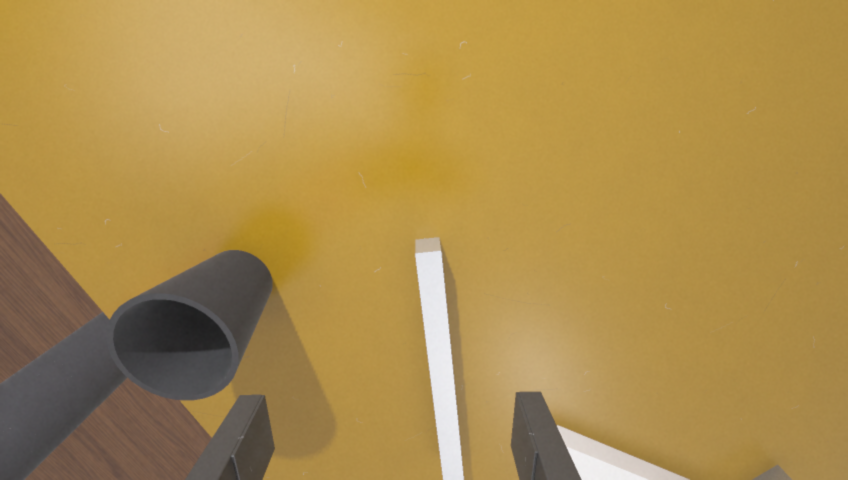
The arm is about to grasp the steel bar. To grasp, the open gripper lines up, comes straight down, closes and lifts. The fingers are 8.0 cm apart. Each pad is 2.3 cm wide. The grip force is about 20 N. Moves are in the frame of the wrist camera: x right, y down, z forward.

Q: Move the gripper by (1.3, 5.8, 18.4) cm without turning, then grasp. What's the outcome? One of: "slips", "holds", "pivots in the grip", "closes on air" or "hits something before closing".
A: holds

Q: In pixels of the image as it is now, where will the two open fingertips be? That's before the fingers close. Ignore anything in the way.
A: (376, 388) and (477, 387)

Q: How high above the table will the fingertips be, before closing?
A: 1.2 cm
